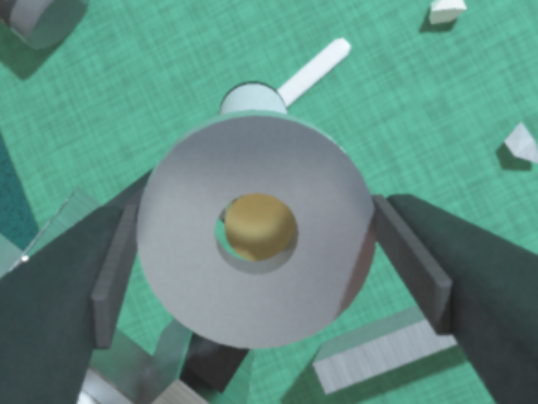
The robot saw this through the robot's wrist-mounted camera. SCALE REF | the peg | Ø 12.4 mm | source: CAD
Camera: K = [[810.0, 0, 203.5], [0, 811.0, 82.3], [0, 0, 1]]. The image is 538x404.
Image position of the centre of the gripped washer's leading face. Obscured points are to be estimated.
[254, 222]
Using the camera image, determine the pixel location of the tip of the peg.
[261, 227]
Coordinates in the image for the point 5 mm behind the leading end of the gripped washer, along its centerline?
[256, 232]
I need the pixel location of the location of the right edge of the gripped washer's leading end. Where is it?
[369, 215]
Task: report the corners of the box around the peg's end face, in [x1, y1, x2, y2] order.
[224, 191, 298, 262]
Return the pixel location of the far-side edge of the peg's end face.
[263, 262]
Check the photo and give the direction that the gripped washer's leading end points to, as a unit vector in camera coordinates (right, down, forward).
[0.01, -0.12, 0.99]
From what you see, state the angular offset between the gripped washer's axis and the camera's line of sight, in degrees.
17 degrees
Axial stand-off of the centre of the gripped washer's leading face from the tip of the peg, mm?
6 mm
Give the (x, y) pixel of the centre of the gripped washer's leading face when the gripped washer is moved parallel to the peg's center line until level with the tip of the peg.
[253, 211]
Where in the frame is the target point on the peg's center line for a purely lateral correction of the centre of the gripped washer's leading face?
[262, 239]
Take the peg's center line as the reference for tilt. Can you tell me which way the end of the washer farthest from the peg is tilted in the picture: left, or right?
Right
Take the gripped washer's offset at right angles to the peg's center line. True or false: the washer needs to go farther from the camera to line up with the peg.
True
